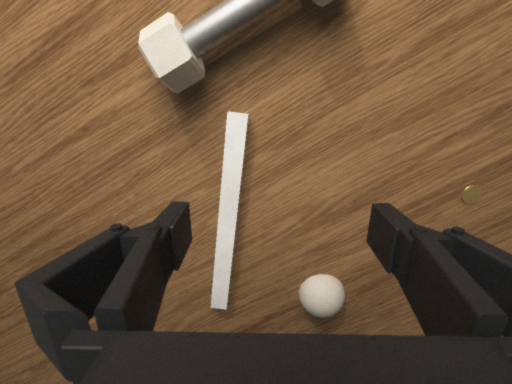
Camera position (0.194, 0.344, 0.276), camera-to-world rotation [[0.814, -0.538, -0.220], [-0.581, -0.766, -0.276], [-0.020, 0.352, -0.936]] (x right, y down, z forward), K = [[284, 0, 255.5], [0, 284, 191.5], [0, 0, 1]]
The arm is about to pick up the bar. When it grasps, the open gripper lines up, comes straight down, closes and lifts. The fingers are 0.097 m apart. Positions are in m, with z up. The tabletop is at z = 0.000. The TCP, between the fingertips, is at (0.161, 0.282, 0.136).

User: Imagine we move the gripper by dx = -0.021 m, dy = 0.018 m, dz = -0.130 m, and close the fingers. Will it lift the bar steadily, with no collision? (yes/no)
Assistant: yes
